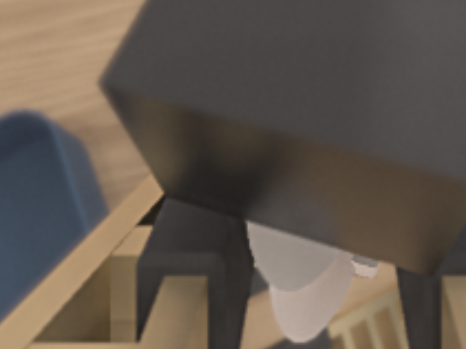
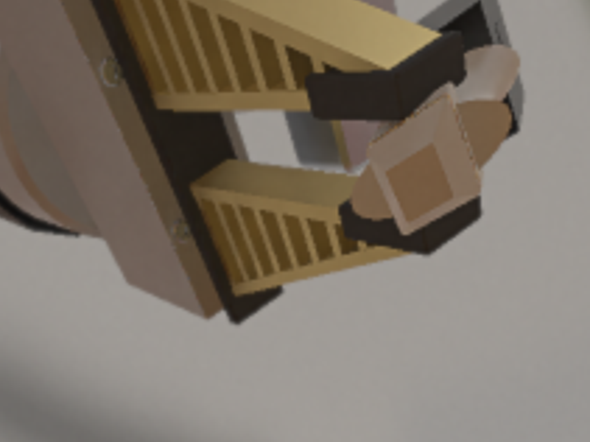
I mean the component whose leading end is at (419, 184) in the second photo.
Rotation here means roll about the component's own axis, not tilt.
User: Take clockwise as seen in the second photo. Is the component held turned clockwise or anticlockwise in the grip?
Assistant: anticlockwise

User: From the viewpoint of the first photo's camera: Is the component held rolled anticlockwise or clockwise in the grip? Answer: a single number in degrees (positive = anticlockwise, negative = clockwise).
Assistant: -14

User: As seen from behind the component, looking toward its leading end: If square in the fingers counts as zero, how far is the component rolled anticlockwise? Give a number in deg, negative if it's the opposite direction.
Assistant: -14
